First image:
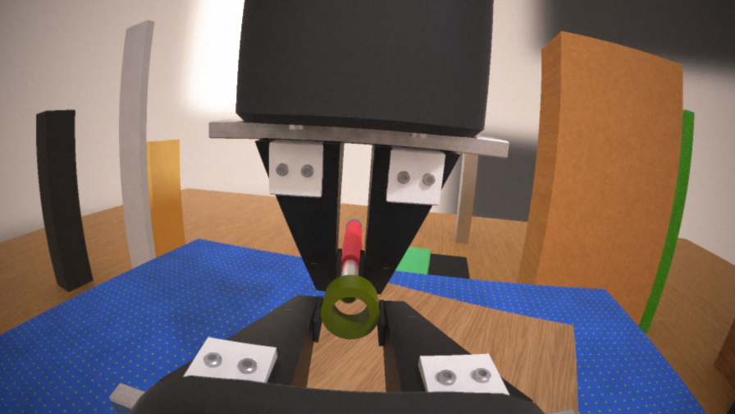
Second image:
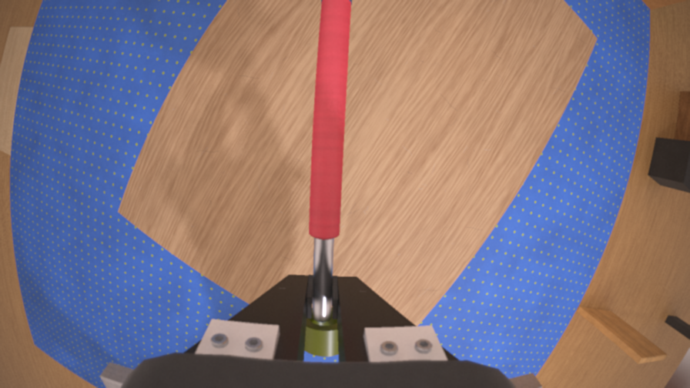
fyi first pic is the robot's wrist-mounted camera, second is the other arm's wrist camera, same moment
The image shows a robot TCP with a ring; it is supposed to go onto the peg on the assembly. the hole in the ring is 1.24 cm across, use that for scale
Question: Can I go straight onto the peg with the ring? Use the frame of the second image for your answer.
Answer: Yes. It's lined up and straight, so push it straight on.

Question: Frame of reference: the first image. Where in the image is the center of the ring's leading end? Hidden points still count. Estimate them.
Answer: (350, 299)

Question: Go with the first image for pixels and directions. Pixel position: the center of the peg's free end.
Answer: (348, 295)

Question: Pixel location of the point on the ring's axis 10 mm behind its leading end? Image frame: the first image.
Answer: (350, 311)

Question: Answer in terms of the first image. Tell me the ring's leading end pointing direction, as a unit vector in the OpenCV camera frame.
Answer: [-0.04, -0.15, 0.99]

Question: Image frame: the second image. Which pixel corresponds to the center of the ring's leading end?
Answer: (324, 317)

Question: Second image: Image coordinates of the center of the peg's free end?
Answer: (321, 318)

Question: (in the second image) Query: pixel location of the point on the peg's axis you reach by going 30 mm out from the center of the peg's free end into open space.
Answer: (321, 377)

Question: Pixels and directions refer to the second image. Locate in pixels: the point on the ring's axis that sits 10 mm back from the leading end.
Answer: (324, 338)

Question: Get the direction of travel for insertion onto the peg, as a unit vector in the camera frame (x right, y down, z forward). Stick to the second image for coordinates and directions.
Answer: [0.05, -0.99, -0.12]

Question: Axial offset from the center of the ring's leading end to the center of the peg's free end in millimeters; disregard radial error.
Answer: 0 mm

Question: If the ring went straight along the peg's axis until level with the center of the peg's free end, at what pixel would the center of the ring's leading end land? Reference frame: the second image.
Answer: (324, 317)

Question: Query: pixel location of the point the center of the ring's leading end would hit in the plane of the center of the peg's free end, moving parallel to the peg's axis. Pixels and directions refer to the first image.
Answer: (350, 299)
